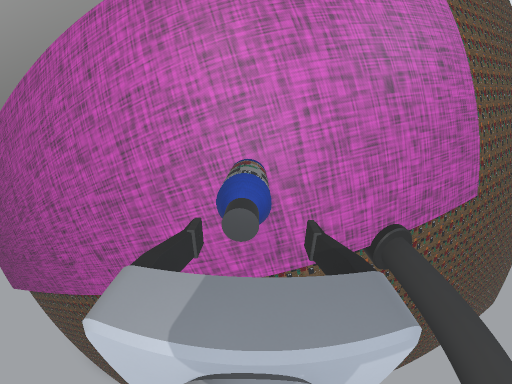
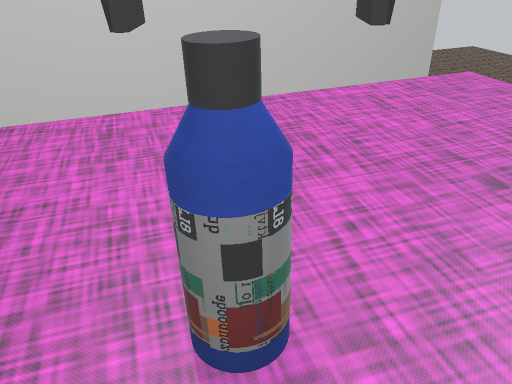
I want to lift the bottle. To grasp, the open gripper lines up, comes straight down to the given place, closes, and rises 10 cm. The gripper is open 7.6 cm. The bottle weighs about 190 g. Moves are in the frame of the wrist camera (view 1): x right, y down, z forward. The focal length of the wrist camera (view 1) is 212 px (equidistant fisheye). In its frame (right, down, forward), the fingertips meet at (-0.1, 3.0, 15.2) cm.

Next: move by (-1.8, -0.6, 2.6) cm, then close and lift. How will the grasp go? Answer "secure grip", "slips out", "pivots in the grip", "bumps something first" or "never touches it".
secure grip

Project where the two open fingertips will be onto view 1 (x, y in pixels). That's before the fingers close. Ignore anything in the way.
(190, 217) and (277, 220)
